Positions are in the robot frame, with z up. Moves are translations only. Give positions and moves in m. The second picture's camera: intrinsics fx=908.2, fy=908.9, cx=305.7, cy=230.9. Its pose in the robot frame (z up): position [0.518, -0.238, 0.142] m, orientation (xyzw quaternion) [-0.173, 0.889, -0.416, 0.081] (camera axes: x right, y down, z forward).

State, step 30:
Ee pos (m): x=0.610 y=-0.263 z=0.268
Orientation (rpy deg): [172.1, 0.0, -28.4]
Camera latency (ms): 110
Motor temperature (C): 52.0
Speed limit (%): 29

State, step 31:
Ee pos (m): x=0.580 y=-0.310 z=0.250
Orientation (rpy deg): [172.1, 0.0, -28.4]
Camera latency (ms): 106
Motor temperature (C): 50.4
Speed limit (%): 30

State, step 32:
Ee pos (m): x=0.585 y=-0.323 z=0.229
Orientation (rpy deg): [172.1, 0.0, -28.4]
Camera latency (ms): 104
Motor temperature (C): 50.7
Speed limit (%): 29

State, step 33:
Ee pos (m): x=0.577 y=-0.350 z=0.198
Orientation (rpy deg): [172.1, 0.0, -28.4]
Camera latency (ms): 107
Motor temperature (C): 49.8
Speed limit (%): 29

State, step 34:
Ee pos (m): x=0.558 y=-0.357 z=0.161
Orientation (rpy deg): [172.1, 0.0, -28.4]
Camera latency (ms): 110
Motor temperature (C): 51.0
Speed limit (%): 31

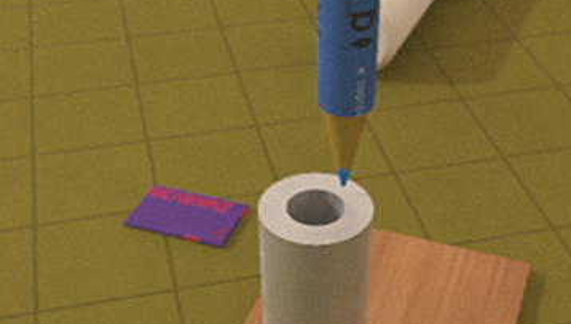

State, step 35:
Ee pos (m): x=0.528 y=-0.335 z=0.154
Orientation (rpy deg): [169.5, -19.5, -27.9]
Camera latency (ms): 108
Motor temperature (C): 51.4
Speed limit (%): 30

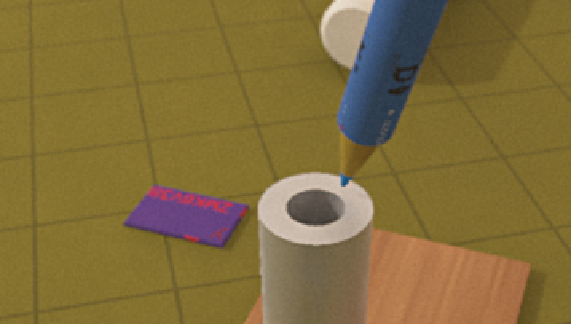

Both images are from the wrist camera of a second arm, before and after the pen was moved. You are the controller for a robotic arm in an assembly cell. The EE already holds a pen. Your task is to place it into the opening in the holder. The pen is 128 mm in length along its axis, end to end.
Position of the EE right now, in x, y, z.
x=0.528 y=-0.335 z=0.154
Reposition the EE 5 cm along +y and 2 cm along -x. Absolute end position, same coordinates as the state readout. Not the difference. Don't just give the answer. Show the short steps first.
Now at x=0.528 y=-0.335 z=0.154
Move by x=-0.020 y=0.050 z=0.000
x: 0.528 - 0.020 = 0.508
y: -0.335 + 0.050 = -0.285
z: 0.154 + 0.000 = 0.154
Final answer: x=0.508 y=-0.285 z=0.154
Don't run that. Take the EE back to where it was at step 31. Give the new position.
x=0.580 y=-0.310 z=0.250
